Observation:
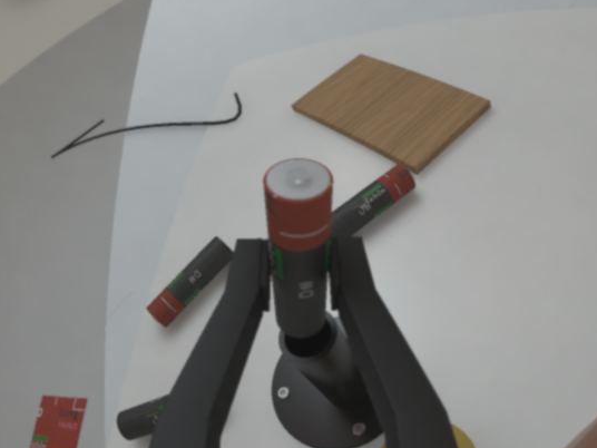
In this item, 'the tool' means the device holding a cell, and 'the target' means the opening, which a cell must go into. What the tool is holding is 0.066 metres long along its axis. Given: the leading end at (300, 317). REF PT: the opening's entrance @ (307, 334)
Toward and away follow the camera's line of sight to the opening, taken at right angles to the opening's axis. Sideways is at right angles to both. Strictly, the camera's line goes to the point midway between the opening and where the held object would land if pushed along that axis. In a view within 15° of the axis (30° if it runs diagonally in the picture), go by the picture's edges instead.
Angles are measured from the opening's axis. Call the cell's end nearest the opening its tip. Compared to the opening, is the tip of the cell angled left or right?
Left.
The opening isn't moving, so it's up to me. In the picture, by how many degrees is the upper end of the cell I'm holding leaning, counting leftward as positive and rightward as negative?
-19.0°
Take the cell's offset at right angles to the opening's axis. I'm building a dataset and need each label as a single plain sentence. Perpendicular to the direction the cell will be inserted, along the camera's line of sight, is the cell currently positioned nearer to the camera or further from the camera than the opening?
It is positioned further from the camera.
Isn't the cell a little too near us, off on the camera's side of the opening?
No
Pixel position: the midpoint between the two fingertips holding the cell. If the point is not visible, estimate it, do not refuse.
(299, 251)
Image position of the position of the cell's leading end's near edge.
(313, 335)
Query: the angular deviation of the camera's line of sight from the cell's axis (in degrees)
33.3°
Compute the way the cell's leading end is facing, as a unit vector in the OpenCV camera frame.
[0.01, 0.62, 0.79]
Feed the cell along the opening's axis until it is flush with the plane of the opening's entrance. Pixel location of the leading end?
(307, 325)
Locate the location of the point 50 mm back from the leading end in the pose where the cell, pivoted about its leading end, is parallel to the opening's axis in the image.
(240, 237)
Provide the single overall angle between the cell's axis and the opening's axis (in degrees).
20.0°
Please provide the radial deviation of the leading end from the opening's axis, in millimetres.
3.7 mm
